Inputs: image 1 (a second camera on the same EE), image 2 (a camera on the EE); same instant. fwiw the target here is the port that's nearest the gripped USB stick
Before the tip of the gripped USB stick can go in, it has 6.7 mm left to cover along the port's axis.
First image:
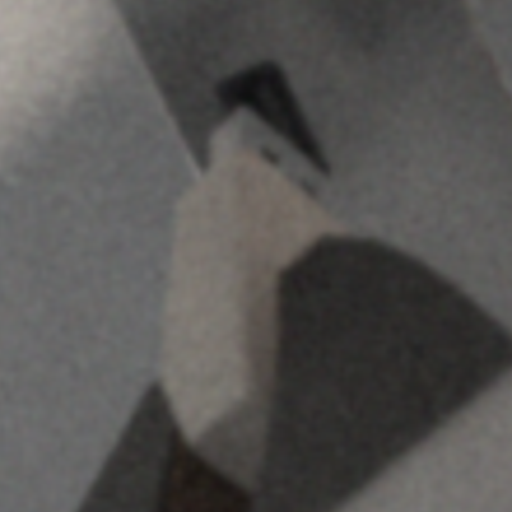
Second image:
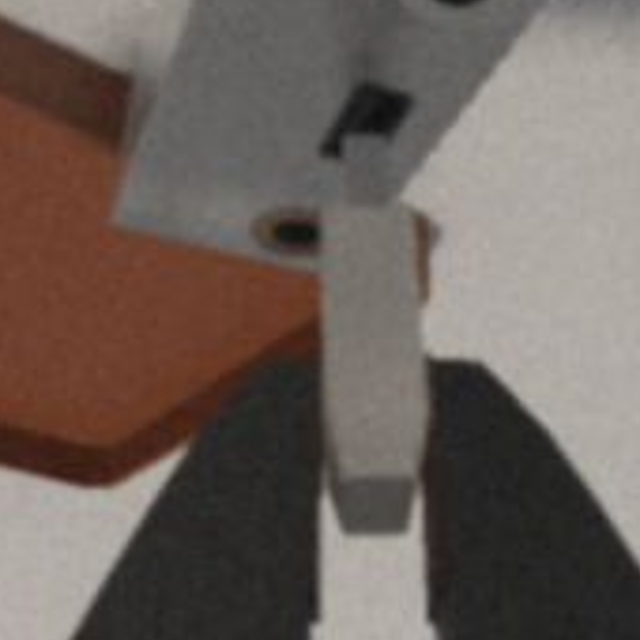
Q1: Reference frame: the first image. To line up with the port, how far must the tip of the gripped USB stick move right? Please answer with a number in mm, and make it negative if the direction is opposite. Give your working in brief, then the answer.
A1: Tip at [272, 156], port at [273, 132]
Gap along the axis ≈ 6.7 mm
Pushed straight in, it lands at [275, 131]
Its miss has a component of 1.5 px right
Scale that way ≈ 9.85 px/mm
Offset = 1.5 / 9.85 = 0.2 mm
Answer: -0.2
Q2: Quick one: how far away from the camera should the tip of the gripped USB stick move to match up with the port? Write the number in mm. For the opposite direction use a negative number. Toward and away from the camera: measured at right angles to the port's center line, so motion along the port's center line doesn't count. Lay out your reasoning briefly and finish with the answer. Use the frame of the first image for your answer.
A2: The first image: tip at [272, 156], port at [273, 132]
The second image: tip at [362, 174], port at [365, 126]
Let g be the gap along the axis, d the offset away from the first image's camera, and s the offset to the right in the first image
s ≈ 0.2 mm
In the first image it looks 2.4 mm out along the axis: 0.37 g + 0.93 d = 2.4
In the second image it looks 5.2 mm out along the axis: 0.78 g - 0.38 d - 0.5 s = 5.2
Solving: g = 6.7 mm, d = -0.1 mm
Answer: 0.1
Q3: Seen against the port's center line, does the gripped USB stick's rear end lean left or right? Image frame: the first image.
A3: Right
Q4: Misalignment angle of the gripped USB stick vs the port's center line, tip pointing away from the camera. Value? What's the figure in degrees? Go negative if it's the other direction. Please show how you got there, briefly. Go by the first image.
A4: If it were straight, the gripped USB stick would be seen about 23° from end-on
It's seen about 31° from end-on
Its rear end leans 31 - 23 = 8° away from the camera, so its tip points toward the camera
Answer: -8
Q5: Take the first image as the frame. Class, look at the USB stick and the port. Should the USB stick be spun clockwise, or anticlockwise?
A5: clockwise
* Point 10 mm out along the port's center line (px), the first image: [268, 171]
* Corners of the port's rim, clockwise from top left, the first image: [225, 88], [269, 69], [321, 175], [277, 193]
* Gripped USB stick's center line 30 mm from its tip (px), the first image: [275, 357]
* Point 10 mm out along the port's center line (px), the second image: [362, 199]
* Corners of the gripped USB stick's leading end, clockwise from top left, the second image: [342, 134], [384, 134], [380, 210], [341, 211]
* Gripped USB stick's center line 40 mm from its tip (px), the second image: [376, 494]
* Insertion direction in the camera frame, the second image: [0.04, -0.88, 0.47]
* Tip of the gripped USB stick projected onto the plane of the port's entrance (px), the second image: [363, 126]
